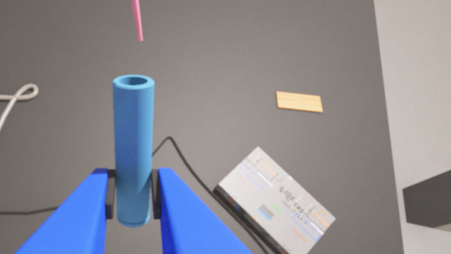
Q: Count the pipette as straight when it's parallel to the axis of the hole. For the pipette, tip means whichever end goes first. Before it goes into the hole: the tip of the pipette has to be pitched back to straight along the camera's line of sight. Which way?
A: Away from the lens
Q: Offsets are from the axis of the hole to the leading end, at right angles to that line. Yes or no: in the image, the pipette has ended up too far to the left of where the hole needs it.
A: No
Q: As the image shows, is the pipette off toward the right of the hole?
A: Yes
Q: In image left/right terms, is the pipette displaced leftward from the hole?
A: No
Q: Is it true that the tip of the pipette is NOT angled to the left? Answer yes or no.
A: yes
